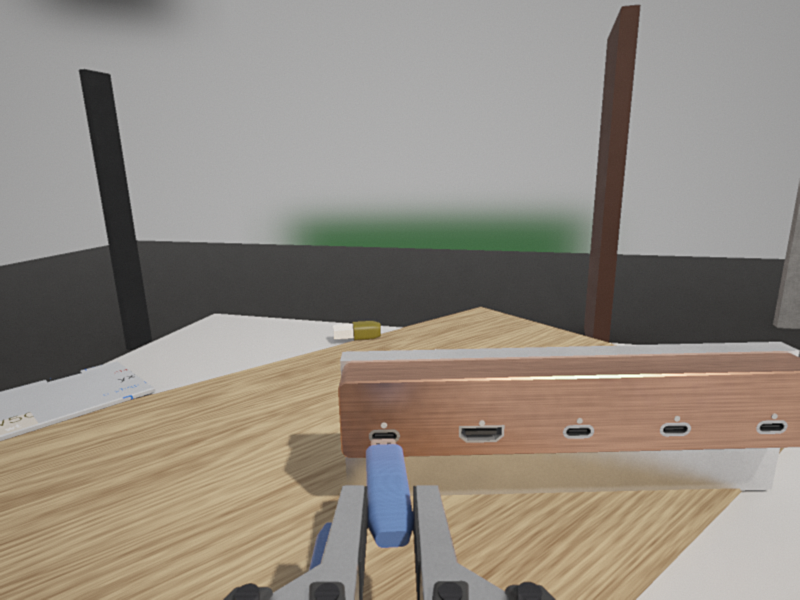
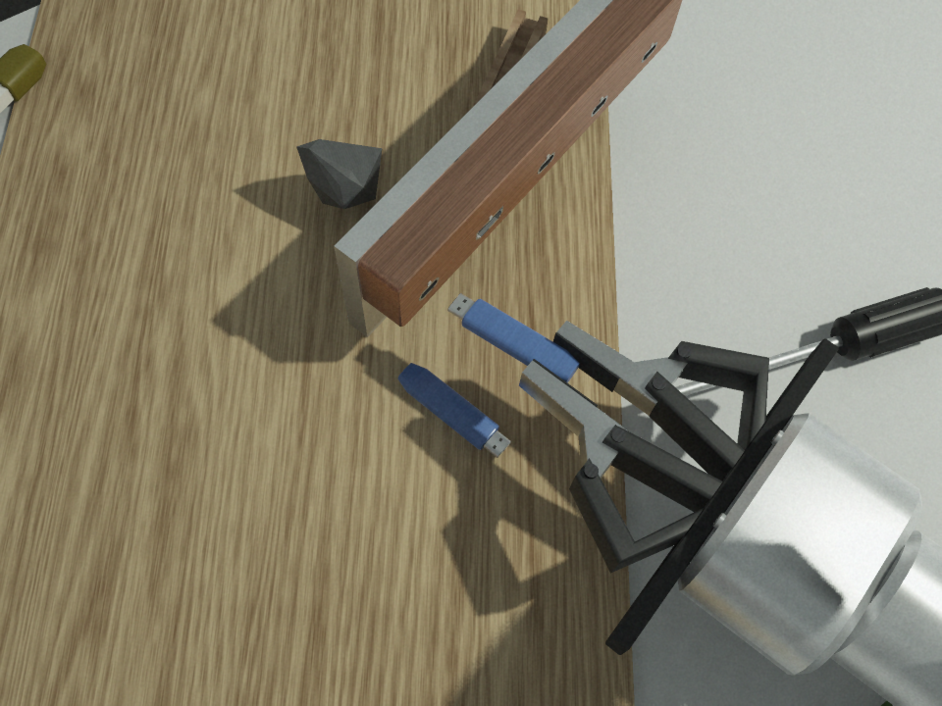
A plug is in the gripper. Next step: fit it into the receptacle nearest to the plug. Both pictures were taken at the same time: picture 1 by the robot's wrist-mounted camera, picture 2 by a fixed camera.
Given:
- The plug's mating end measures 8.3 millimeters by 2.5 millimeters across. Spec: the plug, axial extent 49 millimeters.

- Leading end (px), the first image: [383, 442]
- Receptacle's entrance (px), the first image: [384, 436]
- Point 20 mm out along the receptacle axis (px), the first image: [383, 468]
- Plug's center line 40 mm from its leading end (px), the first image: [390, 516]
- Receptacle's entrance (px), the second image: [429, 289]
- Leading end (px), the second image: [454, 301]
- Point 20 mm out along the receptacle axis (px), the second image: [473, 321]
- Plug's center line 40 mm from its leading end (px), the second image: [551, 360]
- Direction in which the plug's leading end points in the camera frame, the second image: [-0.82, -0.51, 0.25]
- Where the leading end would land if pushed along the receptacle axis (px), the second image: [428, 283]
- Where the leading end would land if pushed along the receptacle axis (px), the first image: [383, 425]
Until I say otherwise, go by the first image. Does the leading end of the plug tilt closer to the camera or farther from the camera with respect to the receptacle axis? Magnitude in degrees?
Farther, 3 degrees
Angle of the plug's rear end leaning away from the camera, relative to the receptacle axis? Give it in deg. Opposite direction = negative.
-3
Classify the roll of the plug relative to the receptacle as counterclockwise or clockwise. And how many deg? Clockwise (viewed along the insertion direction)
Clockwise, 1 degree
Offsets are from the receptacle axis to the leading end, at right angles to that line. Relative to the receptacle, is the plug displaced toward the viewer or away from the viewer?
Toward the viewer
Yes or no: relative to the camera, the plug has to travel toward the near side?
No
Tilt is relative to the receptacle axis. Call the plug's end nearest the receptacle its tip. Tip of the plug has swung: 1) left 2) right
1
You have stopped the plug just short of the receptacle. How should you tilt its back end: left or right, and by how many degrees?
Left, 4°
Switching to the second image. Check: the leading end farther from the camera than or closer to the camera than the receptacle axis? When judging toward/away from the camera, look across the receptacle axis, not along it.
Closer
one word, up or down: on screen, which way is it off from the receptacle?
up
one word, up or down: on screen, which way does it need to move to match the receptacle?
down
